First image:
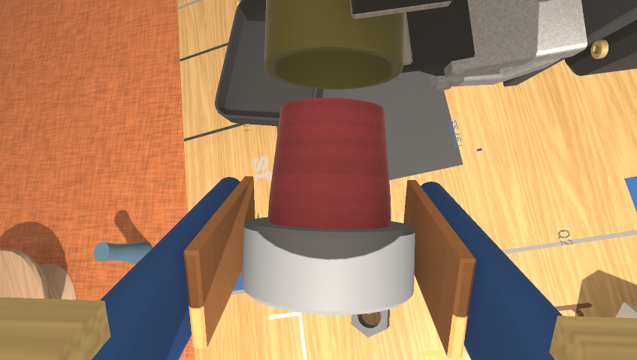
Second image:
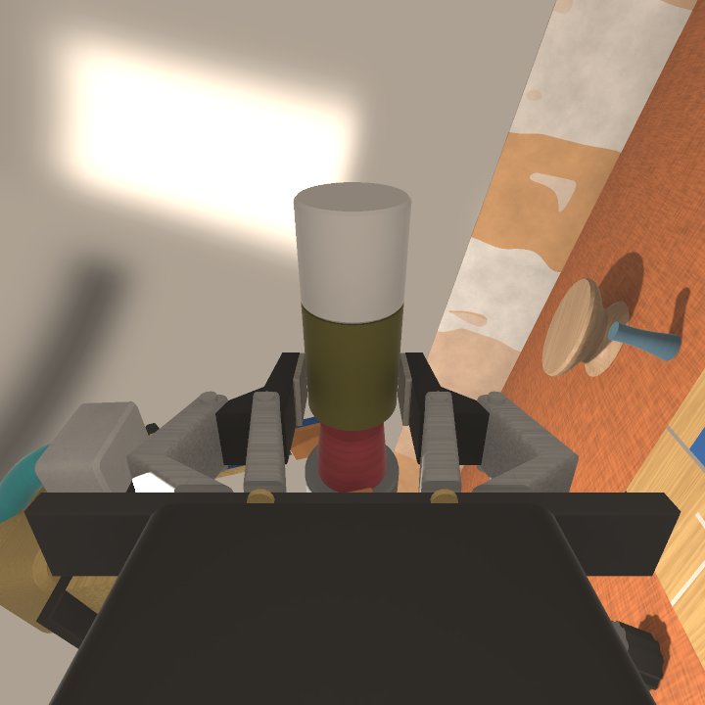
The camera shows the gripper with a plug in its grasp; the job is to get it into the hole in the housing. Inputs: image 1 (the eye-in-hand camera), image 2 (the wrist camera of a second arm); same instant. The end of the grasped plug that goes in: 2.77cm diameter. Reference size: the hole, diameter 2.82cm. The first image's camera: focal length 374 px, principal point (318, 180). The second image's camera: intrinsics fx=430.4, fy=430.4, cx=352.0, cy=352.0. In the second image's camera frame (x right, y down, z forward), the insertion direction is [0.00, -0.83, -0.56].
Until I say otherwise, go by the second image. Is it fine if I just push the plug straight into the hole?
Yes. It's lined up and straight, so push it straight in.
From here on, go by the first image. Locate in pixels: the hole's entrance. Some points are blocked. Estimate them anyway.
(333, 72)
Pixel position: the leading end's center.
(332, 110)
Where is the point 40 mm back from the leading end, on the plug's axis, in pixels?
(327, 282)
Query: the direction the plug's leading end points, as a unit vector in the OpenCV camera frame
[0.03, -1.00, 0.02]
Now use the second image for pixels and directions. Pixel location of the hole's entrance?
(352, 400)
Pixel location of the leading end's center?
(351, 418)
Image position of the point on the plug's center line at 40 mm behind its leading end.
(351, 487)
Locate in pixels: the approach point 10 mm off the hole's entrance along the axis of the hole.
(352, 420)
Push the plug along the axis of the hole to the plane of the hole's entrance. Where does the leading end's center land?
(351, 400)
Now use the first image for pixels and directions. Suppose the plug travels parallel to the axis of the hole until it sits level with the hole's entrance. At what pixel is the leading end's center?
(333, 71)
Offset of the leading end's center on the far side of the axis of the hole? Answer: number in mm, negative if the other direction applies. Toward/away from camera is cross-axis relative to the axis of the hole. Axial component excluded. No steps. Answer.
-0.2
